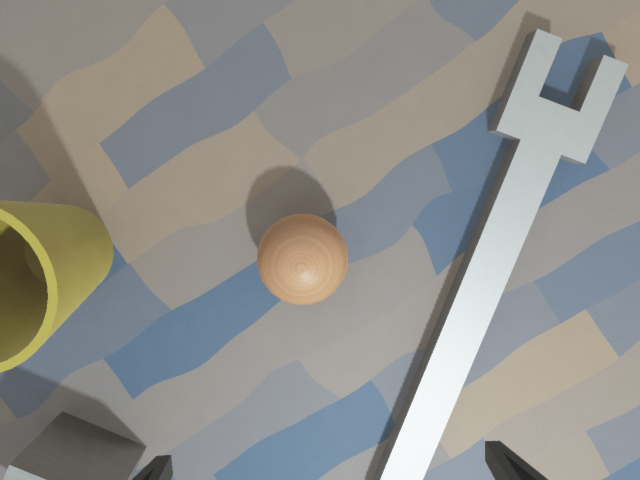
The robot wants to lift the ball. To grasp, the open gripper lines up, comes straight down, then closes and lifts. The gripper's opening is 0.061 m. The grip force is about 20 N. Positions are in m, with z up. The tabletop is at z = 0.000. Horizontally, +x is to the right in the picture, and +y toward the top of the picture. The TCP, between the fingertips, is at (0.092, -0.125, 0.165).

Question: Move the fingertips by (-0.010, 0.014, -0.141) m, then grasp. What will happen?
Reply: It's held firmly, and lifts cleanly.
